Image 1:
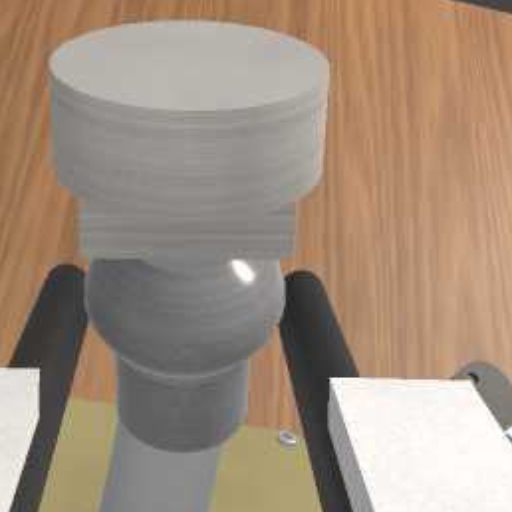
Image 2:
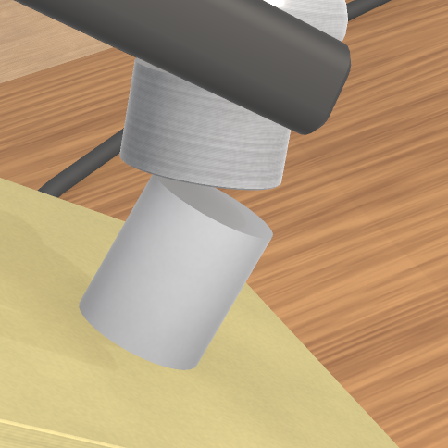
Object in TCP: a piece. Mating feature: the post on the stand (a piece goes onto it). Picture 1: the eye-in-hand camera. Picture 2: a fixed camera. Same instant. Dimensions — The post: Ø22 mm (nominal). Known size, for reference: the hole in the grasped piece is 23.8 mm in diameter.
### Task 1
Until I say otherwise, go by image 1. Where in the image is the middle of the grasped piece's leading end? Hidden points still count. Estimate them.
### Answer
(181, 401)
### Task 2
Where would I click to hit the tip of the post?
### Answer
(175, 408)
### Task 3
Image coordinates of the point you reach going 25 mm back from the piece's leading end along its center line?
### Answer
(184, 296)
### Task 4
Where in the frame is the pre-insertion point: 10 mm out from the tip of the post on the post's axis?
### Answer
(185, 361)
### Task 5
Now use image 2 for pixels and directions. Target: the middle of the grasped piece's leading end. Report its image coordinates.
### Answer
(200, 170)
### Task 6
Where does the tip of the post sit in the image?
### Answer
(214, 202)
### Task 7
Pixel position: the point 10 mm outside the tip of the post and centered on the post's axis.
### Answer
(244, 151)
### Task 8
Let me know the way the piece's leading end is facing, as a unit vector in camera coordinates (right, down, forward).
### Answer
[-0.20, 0.96, 0.18]
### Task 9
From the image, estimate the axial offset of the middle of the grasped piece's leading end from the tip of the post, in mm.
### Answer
4.4 mm
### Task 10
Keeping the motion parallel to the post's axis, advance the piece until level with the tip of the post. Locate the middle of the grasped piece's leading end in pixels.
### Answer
(187, 192)
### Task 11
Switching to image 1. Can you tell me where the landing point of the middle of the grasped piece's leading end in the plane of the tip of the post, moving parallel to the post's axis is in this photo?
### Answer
(177, 422)
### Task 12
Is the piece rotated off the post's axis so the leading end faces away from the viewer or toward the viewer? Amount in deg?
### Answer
Away, 18°
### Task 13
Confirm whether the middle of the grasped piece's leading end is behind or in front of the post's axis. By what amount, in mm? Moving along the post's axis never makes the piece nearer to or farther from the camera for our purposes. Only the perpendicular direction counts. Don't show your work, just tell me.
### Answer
In front, 5.5 mm
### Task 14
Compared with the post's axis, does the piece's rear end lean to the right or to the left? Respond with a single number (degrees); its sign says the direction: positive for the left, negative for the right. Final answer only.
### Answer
8
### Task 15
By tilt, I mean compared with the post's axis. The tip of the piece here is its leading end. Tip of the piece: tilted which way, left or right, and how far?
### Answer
8° to the right
